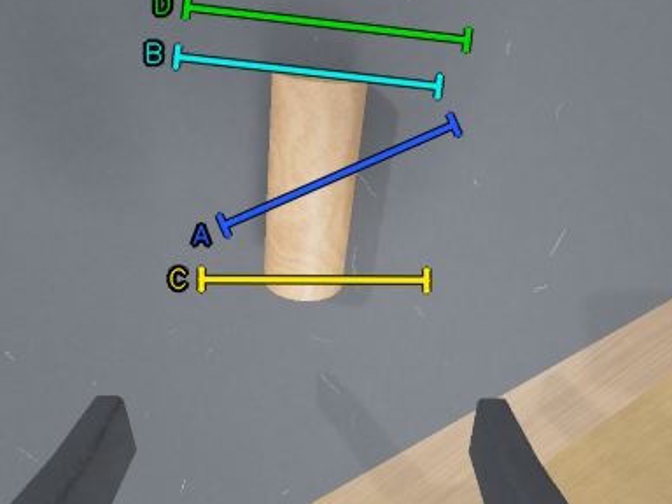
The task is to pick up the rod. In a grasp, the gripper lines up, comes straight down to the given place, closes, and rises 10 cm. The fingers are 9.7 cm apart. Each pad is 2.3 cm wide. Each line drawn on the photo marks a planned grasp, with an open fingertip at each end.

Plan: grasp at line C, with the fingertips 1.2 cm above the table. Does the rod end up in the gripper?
Yes
